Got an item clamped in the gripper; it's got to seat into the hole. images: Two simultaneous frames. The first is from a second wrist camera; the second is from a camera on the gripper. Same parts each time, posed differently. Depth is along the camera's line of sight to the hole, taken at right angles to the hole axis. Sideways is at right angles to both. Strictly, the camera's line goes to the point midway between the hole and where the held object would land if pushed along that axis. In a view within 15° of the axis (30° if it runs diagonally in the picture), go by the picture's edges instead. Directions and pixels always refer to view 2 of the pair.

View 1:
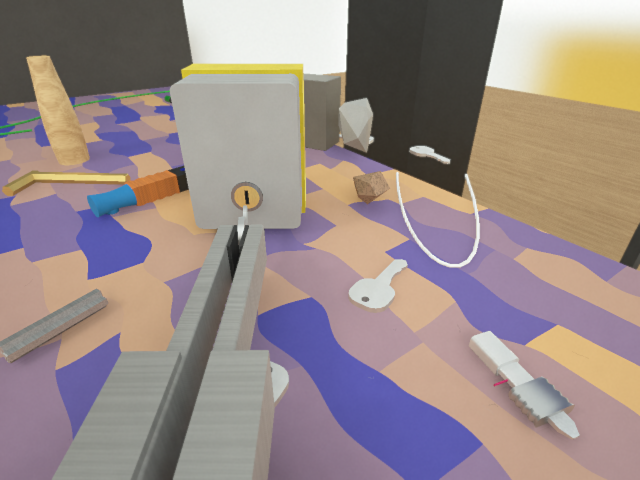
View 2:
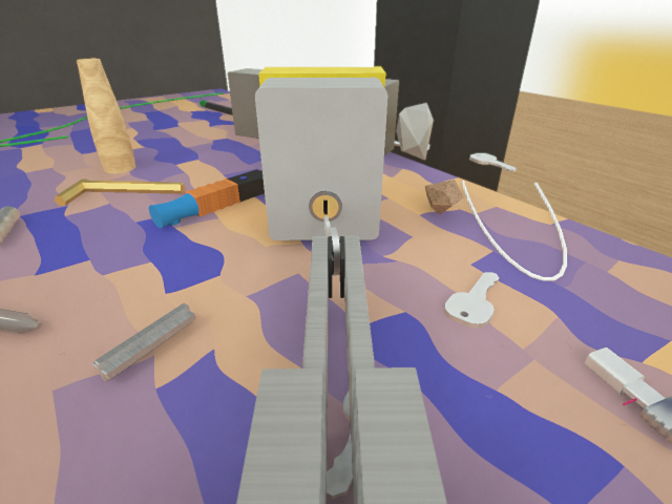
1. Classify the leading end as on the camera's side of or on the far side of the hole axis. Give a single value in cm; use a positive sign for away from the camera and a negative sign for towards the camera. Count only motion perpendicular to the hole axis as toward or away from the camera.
0.4
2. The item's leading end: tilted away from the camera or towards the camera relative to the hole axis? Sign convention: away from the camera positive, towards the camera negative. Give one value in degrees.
2
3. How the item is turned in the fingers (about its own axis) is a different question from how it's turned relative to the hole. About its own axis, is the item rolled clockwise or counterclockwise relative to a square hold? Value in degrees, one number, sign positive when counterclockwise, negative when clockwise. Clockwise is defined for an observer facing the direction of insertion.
0
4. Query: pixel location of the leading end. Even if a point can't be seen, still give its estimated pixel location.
(325, 219)

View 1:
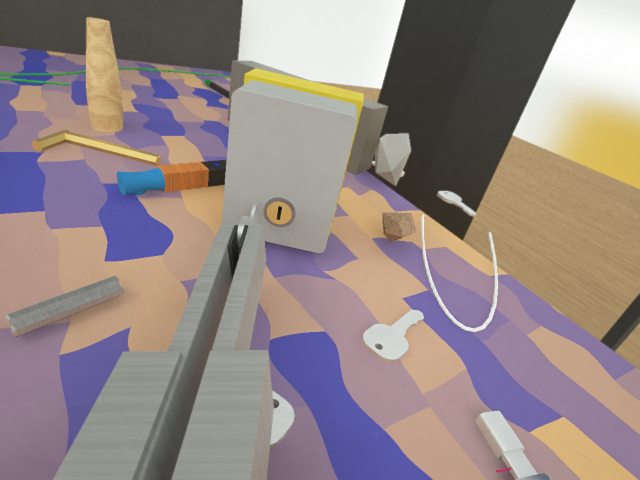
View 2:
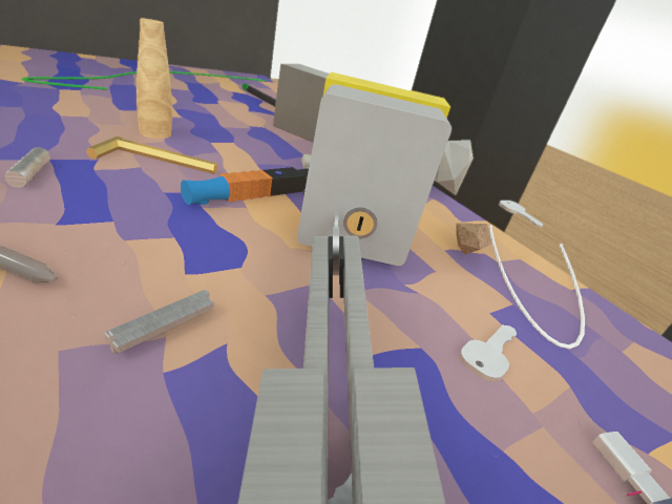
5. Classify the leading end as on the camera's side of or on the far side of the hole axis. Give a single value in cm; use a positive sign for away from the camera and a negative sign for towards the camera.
-0.2
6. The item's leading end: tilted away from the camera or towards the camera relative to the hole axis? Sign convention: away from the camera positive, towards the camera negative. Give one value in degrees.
1
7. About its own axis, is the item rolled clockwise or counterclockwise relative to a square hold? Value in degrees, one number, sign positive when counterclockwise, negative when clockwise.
0
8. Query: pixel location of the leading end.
(336, 218)

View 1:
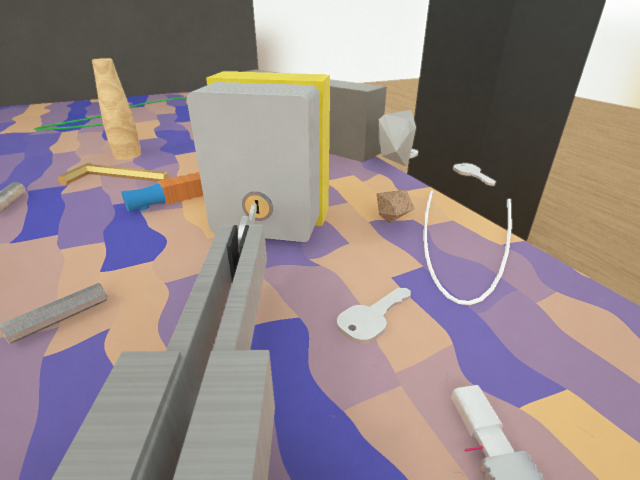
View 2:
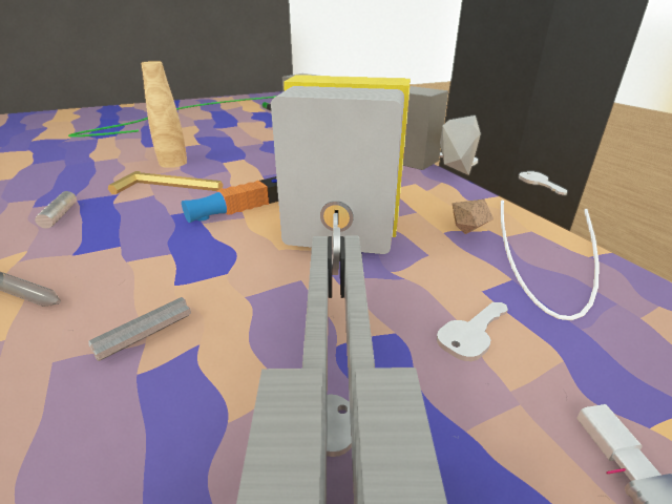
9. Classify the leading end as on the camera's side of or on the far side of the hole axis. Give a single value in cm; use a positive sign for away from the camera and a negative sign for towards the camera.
-0.2
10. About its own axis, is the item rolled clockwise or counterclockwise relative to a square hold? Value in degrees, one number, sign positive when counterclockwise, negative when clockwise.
-3
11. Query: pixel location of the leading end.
(335, 216)

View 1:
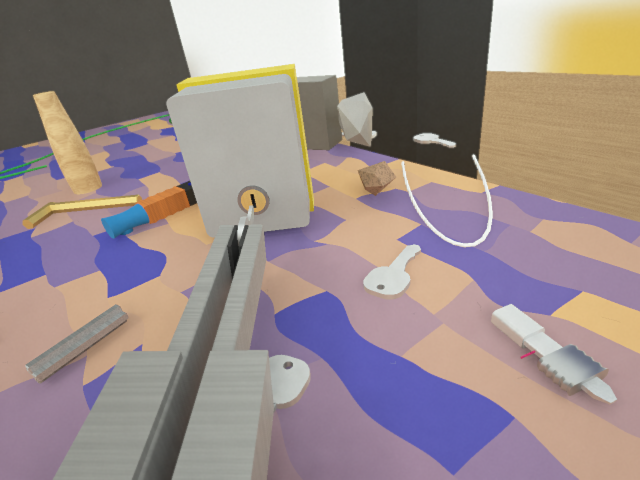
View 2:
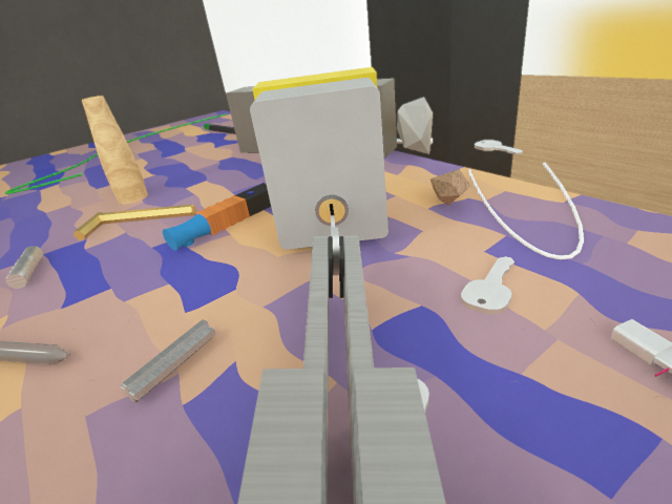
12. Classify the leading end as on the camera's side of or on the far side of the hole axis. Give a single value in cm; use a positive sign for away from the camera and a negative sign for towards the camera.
0.2
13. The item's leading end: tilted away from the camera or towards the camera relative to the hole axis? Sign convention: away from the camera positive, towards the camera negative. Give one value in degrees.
1
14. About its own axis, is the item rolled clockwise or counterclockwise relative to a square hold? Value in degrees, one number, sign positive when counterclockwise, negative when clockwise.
0
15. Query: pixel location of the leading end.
(332, 219)
